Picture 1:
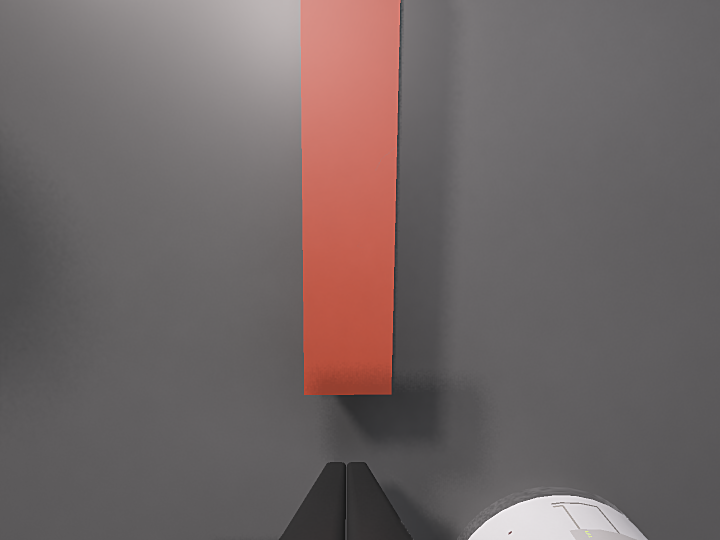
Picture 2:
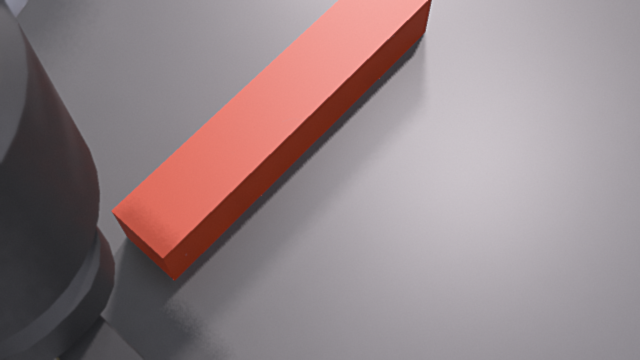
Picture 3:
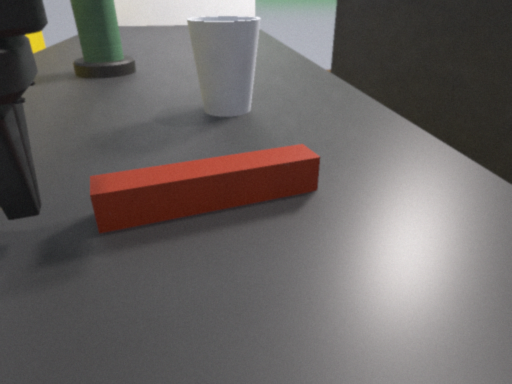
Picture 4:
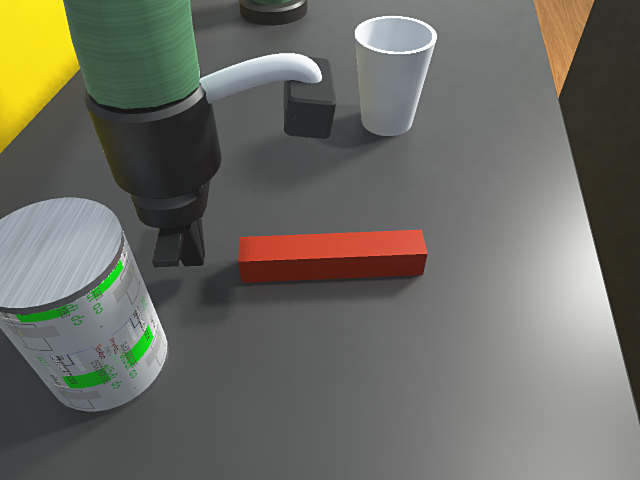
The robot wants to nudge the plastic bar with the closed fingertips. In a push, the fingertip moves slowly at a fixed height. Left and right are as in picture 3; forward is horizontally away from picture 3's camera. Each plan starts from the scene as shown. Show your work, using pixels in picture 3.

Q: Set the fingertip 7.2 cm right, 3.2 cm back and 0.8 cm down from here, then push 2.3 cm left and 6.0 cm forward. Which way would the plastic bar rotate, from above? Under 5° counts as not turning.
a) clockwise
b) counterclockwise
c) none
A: Center of mass: (212, 183)
Path: (149, 263) to (136, 199)
Looking along the push, its line passes 4.5 cm left of the center of mass.
Pushing on the left turns it clockwise.
Answer: a

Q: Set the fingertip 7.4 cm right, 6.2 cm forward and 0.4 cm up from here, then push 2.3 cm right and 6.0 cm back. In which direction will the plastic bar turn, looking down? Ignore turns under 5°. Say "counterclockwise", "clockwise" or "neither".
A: Center of mass: (212, 183)
Path: (185, 158) to (210, 204)
Looking along the push, its line passes 0.9 cm right of the center of mass.
Pushing on the right turns it counterclockwise.
Answer: counterclockwise

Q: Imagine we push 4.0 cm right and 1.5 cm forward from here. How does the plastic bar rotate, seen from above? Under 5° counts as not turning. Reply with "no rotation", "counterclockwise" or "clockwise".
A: Center of mass: (212, 183)
Path: (25, 213) to (112, 198)
The line of the push goes through the center of mass.
That leaves almost no lever to turn it.
Answer: no rotation
